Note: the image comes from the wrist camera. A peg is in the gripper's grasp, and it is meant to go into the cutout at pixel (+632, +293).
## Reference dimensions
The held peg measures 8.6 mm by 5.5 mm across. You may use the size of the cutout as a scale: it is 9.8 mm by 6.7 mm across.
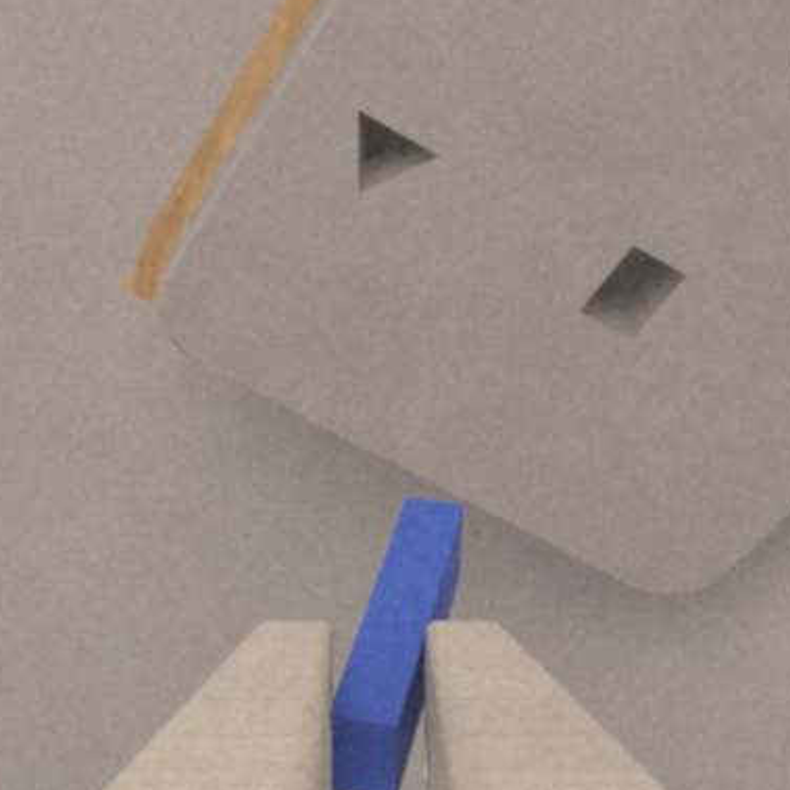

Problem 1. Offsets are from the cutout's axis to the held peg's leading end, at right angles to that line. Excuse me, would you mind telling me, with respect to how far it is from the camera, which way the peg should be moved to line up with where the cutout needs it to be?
Nearer the camera
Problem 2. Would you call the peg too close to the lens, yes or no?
No
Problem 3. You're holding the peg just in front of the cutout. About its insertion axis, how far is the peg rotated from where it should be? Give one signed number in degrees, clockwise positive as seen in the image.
-31°
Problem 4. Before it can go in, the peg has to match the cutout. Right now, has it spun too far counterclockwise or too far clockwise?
counterclockwise
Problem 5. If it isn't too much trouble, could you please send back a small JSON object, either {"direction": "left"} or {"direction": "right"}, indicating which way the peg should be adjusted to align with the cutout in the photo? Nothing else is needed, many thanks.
{"direction": "right"}
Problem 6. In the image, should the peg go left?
No
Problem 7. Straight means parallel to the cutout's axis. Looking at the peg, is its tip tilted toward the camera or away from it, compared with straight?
away
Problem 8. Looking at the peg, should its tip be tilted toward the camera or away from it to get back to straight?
toward
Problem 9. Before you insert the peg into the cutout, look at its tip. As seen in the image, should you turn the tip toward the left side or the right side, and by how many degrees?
The left side, 7 degrees
